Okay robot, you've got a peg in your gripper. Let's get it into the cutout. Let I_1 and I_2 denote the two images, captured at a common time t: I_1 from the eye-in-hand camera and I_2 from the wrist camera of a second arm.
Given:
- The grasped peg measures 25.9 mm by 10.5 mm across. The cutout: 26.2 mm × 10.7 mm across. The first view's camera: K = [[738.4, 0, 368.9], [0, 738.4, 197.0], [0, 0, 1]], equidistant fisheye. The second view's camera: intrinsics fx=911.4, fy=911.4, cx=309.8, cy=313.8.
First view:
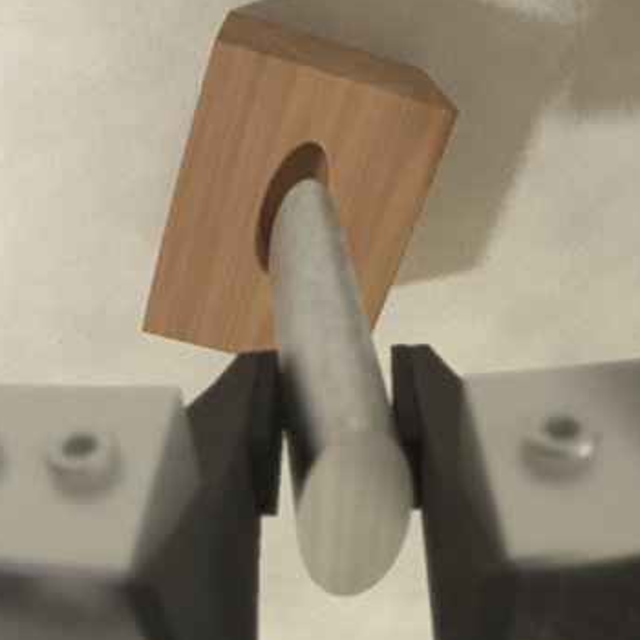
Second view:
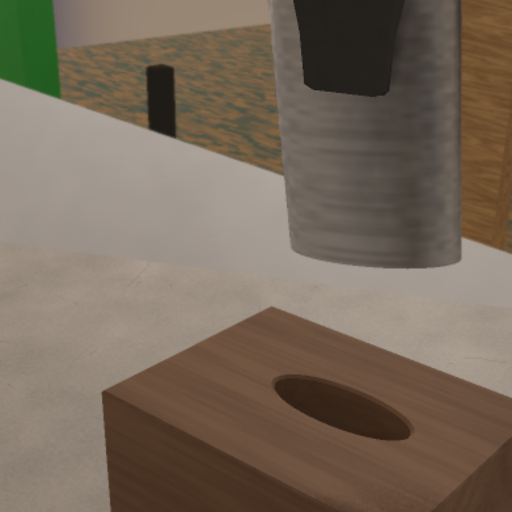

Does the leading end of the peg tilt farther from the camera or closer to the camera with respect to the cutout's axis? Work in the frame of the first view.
Closer
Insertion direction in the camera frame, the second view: [-0.04, 0.90, 0.44]
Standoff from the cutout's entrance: 28 mm
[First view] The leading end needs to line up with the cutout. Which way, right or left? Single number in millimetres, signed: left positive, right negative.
2
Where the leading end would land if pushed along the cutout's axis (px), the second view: (361, 415)
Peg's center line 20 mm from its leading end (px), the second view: (367, 115)
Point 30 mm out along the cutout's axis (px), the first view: (296, 296)
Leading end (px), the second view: (373, 251)
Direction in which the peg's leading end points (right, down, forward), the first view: [-0.16, -0.46, 0.87]
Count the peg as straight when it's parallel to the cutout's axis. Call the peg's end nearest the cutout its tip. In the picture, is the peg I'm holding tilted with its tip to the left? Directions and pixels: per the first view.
Yes
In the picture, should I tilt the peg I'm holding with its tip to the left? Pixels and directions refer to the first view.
No
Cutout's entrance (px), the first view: (292, 211)
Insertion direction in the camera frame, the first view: [-0.11, -0.38, 0.92]
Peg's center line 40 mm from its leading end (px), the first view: (347, 487)
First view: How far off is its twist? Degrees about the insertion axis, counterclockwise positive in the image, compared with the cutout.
+16
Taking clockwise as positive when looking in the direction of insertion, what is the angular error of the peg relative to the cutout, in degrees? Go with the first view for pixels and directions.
-16°
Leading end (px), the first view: (306, 263)
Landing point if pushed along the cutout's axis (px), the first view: (300, 189)
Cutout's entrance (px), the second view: (340, 405)
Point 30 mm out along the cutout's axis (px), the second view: (350, 231)
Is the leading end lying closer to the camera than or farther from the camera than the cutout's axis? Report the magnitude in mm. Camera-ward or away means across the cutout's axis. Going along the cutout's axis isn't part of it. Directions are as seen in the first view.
Closer, 4 mm
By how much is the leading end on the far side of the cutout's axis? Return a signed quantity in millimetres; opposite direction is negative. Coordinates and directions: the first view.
-4
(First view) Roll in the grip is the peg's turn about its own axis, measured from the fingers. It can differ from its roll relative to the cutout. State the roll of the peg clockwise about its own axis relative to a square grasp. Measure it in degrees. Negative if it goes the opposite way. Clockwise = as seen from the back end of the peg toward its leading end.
6
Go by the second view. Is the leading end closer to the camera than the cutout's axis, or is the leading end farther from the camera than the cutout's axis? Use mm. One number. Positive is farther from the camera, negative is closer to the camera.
-3
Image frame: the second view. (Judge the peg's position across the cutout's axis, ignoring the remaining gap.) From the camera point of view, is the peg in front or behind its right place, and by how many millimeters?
In front, 3 mm
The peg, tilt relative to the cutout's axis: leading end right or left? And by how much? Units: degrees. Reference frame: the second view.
Right, 6°
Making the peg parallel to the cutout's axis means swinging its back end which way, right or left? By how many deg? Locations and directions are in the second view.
Right, 6°
